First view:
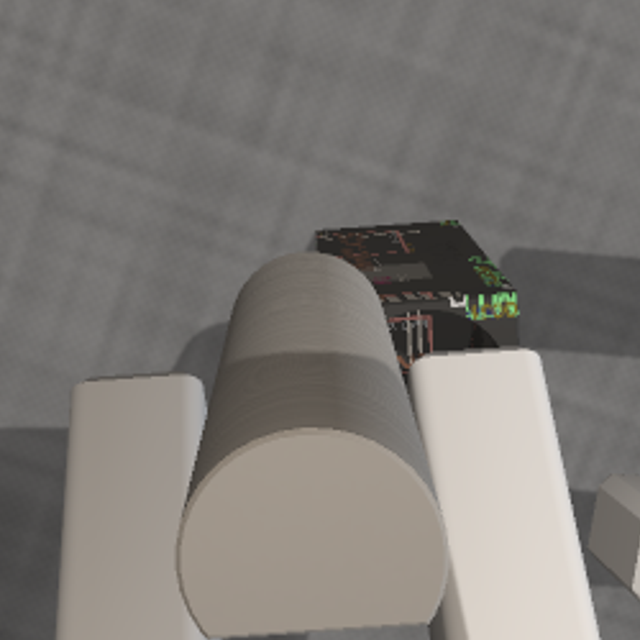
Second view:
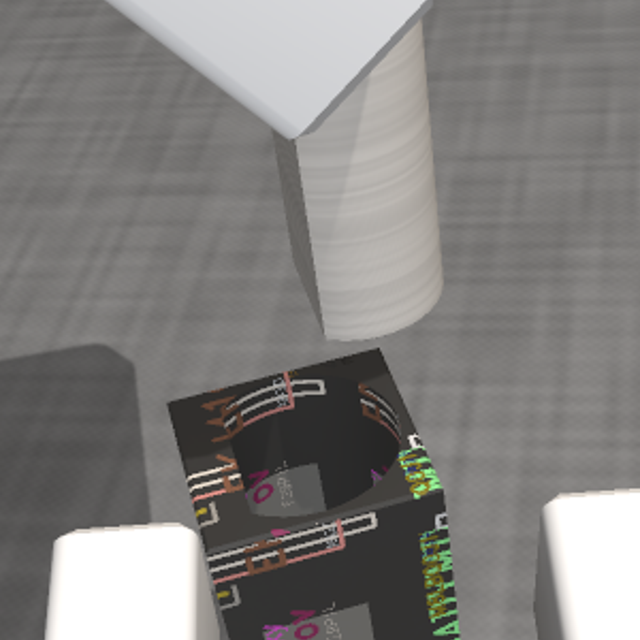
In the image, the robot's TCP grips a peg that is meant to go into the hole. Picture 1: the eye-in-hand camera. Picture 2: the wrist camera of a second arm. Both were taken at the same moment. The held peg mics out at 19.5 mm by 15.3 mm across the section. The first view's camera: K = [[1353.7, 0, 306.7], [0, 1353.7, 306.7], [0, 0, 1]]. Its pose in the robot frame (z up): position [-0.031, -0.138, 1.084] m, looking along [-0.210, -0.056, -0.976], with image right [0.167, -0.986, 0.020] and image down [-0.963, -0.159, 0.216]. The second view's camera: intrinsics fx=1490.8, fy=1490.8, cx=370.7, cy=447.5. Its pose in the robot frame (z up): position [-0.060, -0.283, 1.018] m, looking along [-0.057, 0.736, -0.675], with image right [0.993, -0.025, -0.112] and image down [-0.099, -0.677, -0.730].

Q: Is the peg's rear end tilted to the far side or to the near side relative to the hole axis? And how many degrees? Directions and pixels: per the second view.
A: 1° to the far side
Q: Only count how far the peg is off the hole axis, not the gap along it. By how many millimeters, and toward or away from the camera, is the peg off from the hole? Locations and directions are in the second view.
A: 16.6 mm away from the camera.
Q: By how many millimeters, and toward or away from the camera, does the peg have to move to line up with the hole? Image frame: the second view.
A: 16.6 mm toward the camera.
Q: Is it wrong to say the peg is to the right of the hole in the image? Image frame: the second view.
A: No
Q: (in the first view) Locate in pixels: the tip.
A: (307, 327)
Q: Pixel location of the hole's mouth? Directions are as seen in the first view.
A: (427, 391)
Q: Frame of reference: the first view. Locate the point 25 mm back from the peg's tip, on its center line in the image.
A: (308, 377)
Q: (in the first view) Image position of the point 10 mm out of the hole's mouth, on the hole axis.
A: (436, 413)
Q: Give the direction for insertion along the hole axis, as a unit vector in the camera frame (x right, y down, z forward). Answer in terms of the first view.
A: [-0.02, -0.22, 0.98]
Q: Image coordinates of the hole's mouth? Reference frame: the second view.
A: (298, 442)
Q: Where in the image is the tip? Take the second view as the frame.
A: (357, 290)
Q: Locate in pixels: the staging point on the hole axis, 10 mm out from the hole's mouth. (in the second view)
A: (283, 370)
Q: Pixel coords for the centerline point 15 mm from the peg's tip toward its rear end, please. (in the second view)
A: (341, 174)
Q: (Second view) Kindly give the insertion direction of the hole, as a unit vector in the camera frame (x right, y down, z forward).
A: [0.11, 0.73, 0.67]
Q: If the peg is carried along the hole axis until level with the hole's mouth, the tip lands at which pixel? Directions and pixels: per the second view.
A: (363, 333)
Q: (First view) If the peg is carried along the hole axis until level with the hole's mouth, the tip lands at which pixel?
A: (306, 316)
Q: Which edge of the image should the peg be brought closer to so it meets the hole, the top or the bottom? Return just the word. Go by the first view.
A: bottom
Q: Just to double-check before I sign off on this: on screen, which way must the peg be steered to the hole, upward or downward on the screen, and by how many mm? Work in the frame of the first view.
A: Downward, 10.2 mm
